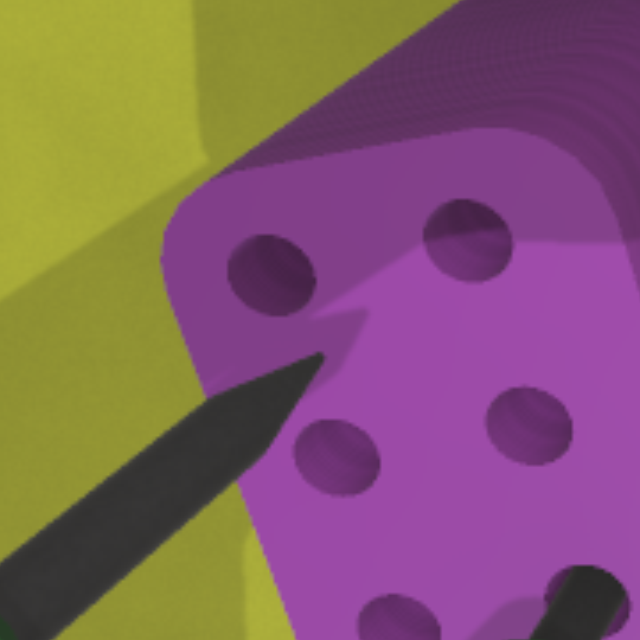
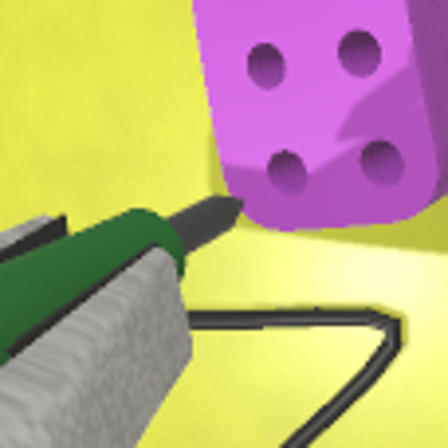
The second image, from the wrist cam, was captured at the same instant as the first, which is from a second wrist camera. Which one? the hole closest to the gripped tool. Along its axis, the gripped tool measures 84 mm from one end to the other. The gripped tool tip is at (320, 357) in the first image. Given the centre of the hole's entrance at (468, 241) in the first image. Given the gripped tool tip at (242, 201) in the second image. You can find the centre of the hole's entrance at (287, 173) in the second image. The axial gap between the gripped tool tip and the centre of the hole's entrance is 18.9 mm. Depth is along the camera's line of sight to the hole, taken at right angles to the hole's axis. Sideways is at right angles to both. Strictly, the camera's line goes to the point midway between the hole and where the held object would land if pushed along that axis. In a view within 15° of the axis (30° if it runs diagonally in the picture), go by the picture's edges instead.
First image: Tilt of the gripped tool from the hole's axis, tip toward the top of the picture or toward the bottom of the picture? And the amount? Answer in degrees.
4° down
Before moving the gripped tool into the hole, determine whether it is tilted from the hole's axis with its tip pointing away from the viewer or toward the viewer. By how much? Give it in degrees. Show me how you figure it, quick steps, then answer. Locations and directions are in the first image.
If it were straight, the gripped tool would be seen about 45° from end-on
It's seen about 49° from end-on
Its back end leans 49 - 45 = 4° away from the viewer, so its tip points toward the viewer
Final answer: 4° toward
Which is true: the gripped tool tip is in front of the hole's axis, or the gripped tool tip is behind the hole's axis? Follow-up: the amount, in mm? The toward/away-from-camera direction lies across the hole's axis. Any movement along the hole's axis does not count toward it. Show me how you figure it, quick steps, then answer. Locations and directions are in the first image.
The first image: tip at (320, 357), hole at (468, 241)
The second image: tip at (242, 201), hole at (287, 173)
Let g be the gap along the axis, d the offset away from the first image's camera, and s the offset downward in the first image
s ≈ -1.8 mm
In the first image it looks 12.5 mm out along the axis: 0.65 g + 0.76 d + 0.01 s = 12.5
In the second image it looks 8.9 mm out along the axis: 0.51 g - 0.81 d + 0.28 s = 8.9
Solving: g = 18.9 mm, d = 0.3 mm
Final answer: 0.3 mm behind
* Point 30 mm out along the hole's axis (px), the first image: (246, 464)
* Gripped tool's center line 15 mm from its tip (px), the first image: (163, 487)
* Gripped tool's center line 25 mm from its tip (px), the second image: (170, 239)
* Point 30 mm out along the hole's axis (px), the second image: (197, 207)
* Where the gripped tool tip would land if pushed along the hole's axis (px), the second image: (295, 179)
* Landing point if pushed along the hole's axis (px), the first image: (450, 230)
